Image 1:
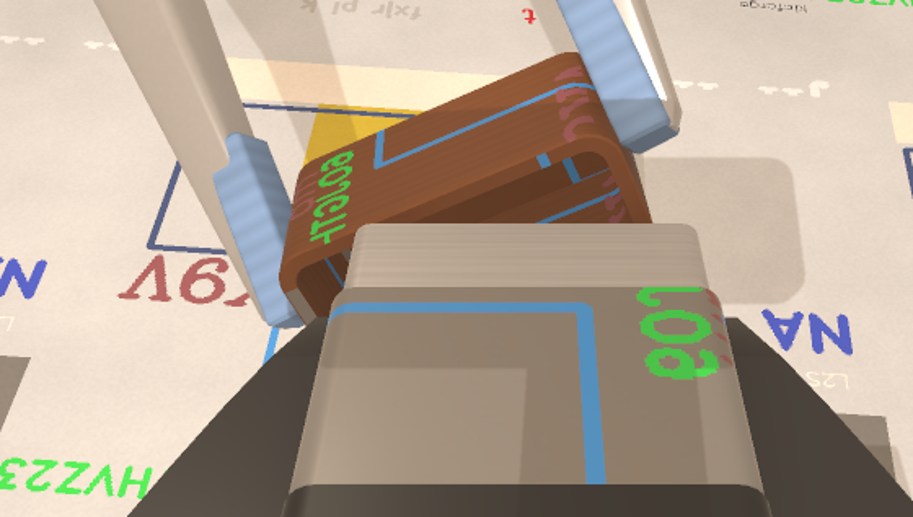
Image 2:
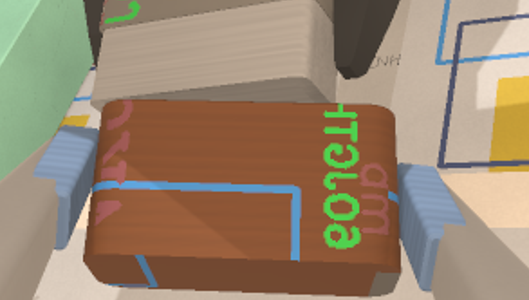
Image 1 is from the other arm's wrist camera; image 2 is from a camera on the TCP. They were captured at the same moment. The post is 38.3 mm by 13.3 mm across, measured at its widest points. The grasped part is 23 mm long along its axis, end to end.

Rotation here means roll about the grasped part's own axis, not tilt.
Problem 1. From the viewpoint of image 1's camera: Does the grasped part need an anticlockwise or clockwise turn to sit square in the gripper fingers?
Anticlockwise
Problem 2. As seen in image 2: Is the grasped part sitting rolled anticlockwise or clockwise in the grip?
Anticlockwise
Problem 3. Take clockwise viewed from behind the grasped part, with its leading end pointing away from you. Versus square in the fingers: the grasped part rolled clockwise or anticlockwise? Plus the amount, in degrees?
7 deg anticlockwise
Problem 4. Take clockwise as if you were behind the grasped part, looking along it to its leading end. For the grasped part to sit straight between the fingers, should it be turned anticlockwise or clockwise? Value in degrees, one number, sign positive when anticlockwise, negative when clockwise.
-7
